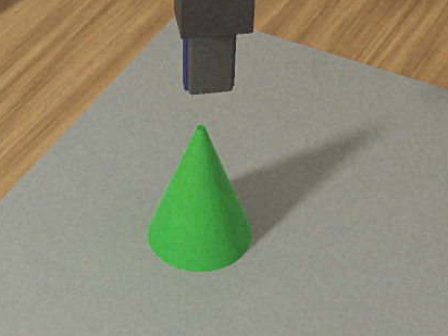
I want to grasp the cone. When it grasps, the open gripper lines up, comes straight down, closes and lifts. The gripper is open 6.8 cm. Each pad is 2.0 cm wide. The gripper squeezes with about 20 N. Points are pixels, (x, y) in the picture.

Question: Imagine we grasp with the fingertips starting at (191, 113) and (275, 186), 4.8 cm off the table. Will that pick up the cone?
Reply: No.
